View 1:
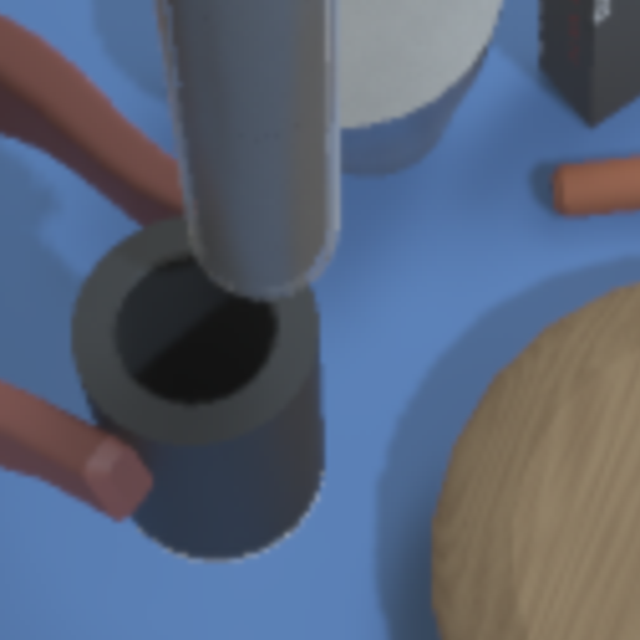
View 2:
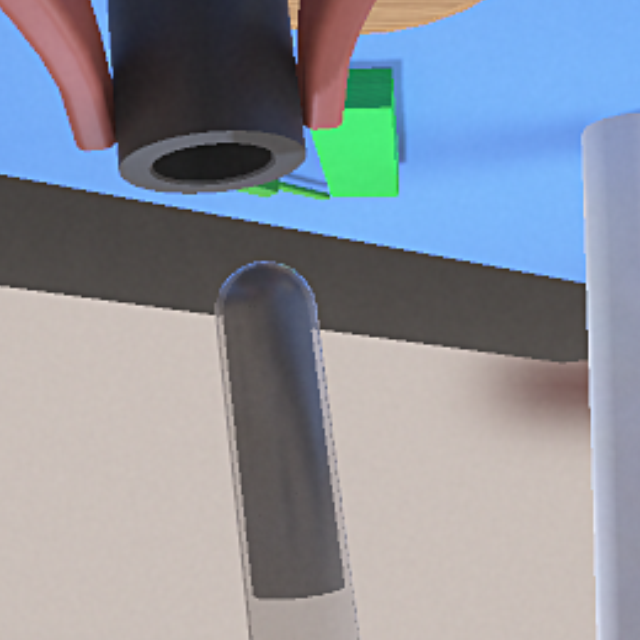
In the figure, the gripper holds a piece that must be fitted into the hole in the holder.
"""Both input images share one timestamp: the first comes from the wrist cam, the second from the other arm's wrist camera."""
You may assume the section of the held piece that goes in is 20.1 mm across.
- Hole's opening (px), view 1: (194, 326)
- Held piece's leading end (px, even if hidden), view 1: (266, 258)
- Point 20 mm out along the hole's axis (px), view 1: (182, 263)
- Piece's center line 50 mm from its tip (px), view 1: (250, 49)
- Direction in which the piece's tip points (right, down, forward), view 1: [0.06, 0.52, 0.85]
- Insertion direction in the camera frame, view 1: [0.07, 0.52, 0.85]
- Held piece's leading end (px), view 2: (259, 263)
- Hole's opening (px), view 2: (213, 165)
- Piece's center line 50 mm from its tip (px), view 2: (291, 524)
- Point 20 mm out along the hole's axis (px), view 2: (222, 266)
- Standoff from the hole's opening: 18.4 mm
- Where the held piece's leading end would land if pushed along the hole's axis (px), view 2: (250, 175)
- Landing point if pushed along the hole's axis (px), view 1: (272, 316)

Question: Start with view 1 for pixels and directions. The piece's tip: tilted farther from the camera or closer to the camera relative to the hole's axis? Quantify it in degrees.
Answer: 0°
